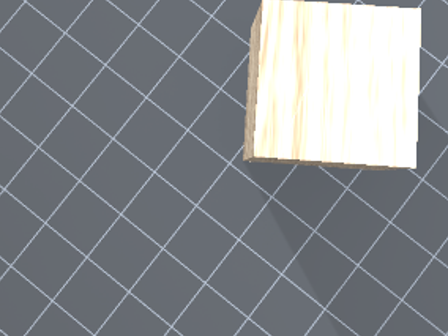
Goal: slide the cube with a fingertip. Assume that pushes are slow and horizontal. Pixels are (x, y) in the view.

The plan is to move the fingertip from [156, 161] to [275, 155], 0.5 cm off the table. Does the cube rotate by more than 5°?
Yes.
